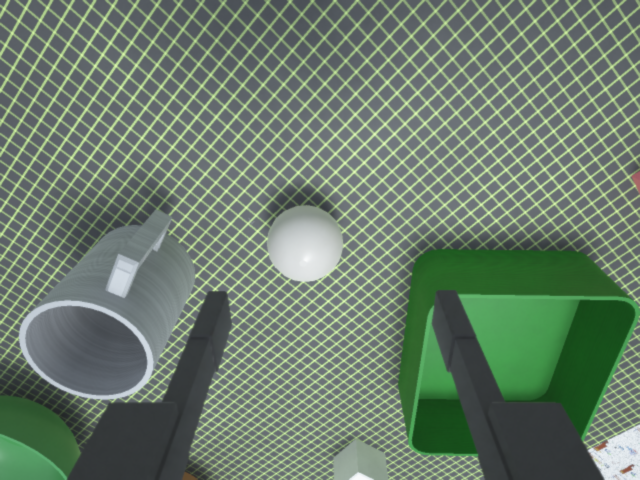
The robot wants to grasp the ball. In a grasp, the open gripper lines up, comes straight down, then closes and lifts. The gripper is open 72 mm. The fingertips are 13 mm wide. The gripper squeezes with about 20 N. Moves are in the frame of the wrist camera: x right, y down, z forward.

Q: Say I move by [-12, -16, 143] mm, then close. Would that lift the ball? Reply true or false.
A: true

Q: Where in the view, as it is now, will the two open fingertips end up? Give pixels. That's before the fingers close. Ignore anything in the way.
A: [256, 252] and [361, 251]

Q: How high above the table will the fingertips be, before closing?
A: 31 mm
